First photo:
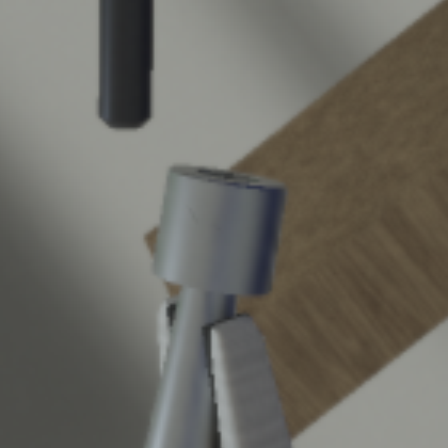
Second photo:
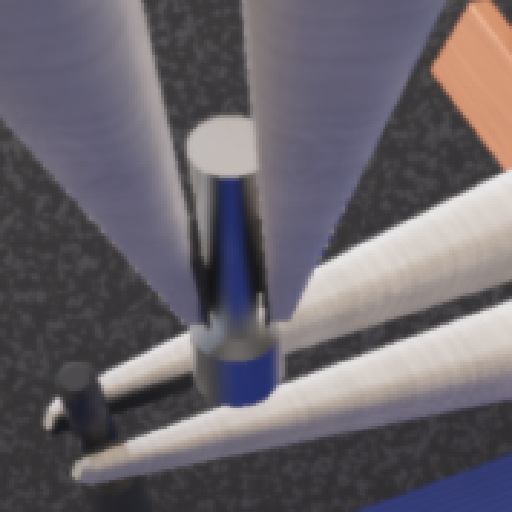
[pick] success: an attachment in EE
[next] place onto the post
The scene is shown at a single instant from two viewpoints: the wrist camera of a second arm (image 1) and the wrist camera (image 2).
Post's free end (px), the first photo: (124, 126)
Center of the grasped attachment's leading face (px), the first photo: (228, 175)
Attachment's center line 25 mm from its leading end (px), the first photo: (186, 429)
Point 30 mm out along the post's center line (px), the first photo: (121, 390)
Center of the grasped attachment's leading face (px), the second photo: (238, 372)
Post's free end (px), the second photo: (75, 378)
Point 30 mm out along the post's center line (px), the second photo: (32, 263)
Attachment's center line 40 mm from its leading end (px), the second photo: (229, 151)
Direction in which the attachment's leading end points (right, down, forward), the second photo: [0.00, 0.58, 0.82]
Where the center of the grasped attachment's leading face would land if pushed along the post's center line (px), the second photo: (238, 376)
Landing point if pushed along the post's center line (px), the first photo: (228, 164)
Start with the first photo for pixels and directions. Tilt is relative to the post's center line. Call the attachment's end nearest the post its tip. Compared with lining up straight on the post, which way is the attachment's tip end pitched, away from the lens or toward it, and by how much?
Away from the lens, 6°
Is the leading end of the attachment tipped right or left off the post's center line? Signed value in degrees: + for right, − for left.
8
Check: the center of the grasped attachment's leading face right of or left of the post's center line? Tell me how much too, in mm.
Right, 10.7 mm
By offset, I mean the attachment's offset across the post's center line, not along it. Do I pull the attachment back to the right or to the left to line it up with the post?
left
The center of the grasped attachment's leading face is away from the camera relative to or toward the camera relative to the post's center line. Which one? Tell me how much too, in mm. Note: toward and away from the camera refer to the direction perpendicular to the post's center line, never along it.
Toward, 18.7 mm
